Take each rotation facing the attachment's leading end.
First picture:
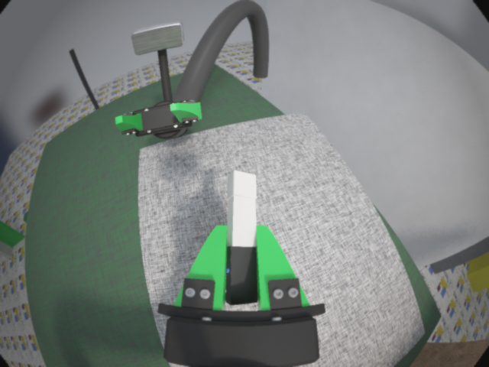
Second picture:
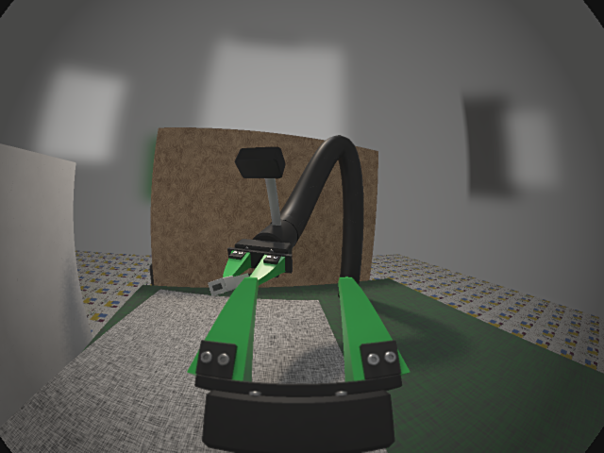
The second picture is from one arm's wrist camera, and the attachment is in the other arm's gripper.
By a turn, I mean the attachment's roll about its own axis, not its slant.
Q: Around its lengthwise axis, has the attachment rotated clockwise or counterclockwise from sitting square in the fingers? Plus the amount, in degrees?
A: Counterclockwise, 26°
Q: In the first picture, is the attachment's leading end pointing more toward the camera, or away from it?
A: Away
